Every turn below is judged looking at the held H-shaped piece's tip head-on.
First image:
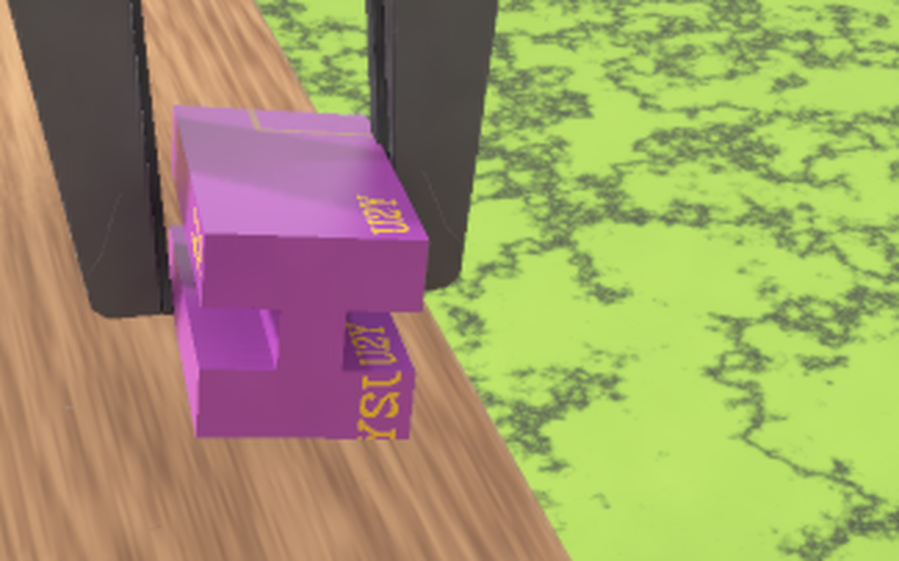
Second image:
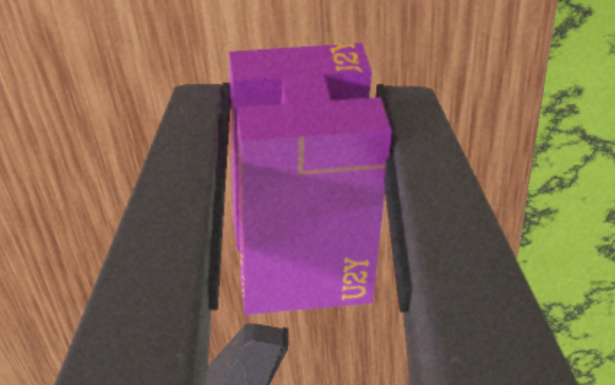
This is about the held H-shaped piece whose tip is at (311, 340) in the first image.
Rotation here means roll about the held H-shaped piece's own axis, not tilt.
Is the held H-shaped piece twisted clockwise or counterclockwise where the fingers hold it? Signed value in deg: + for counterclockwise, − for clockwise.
-7
